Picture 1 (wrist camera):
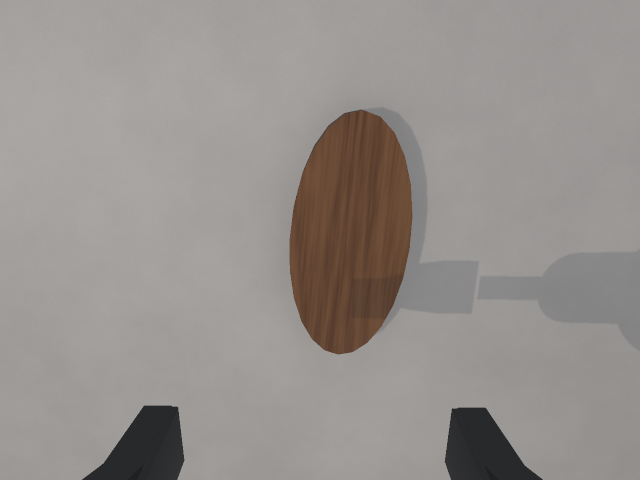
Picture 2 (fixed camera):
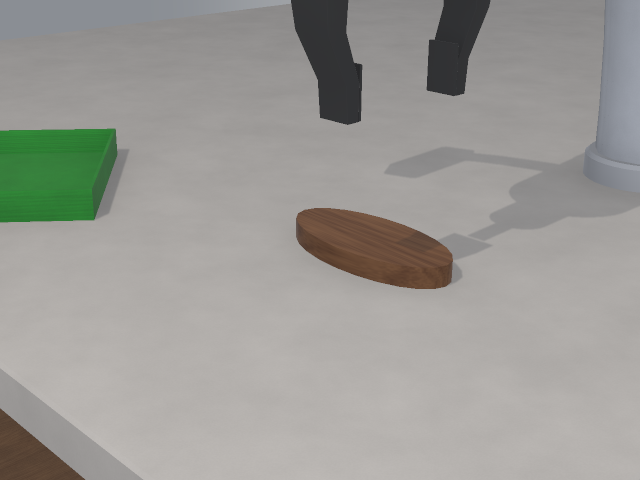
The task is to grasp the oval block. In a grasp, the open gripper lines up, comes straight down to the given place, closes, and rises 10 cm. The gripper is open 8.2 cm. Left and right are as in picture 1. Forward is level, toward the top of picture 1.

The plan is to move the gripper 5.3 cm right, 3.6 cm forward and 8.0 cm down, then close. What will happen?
The fingers miss it, and close on air.

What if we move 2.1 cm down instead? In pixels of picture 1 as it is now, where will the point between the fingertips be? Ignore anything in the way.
(315, 390)

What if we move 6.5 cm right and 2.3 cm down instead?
(494, 385)

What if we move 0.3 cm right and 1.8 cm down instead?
(325, 395)

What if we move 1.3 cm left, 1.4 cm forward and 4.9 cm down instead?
(283, 316)

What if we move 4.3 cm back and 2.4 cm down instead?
(315, 475)

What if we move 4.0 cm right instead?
(443, 433)
